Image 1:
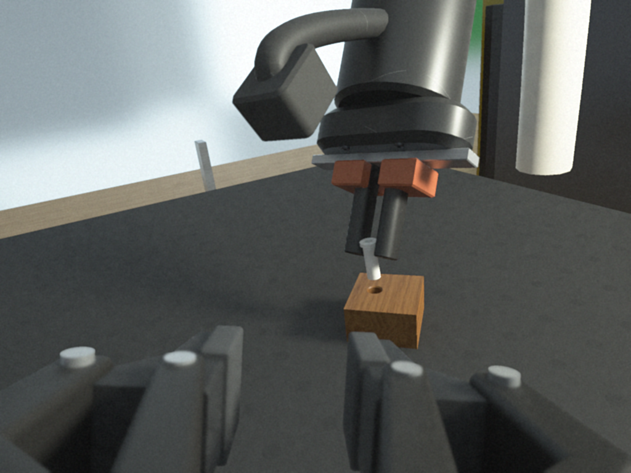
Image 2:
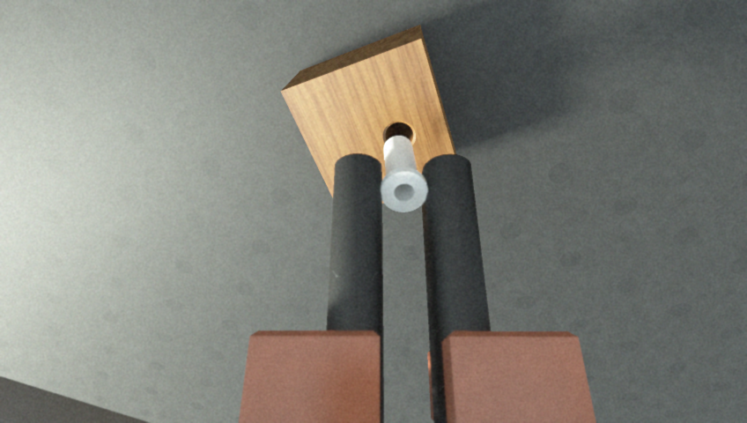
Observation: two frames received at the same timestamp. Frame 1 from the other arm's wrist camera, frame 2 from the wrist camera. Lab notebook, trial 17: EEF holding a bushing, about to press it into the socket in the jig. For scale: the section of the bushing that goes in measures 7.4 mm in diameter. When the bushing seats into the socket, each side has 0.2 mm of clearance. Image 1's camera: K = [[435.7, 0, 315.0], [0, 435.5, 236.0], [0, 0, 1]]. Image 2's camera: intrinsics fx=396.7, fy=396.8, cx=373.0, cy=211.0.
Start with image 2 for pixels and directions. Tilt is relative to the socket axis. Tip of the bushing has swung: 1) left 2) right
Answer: 1
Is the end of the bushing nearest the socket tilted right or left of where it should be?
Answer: left
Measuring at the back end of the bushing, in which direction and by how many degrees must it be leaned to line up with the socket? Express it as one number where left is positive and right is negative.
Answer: +5.2°
